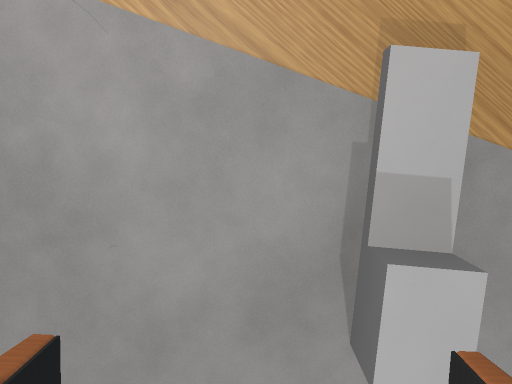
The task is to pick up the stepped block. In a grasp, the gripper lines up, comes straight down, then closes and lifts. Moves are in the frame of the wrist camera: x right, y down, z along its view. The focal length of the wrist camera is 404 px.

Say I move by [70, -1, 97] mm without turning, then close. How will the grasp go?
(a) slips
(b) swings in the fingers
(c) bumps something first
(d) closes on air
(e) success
e
